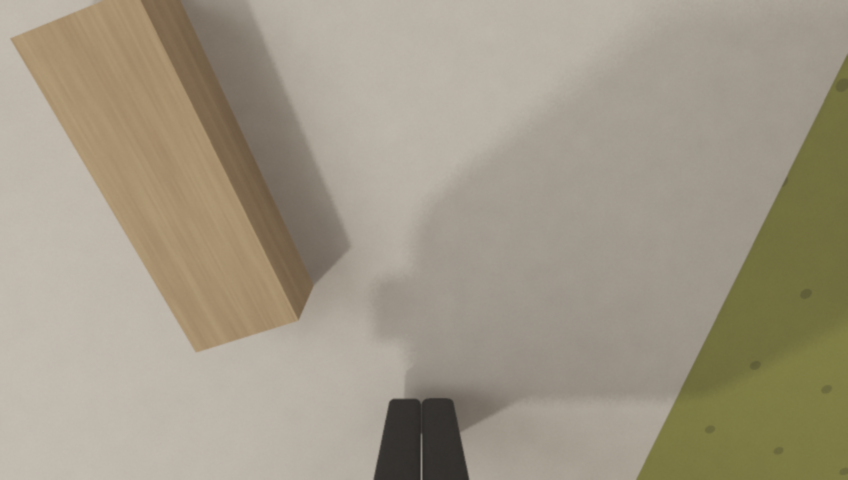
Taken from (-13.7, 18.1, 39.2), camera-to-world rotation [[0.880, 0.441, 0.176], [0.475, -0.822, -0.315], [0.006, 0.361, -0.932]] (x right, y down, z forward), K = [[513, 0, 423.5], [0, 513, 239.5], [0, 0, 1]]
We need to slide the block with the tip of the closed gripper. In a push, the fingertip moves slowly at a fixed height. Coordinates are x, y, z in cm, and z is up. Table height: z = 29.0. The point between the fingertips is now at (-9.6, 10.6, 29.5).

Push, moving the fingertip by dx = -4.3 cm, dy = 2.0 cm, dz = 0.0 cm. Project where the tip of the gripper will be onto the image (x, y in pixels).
(285, 280)

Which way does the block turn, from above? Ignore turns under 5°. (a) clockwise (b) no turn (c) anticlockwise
b
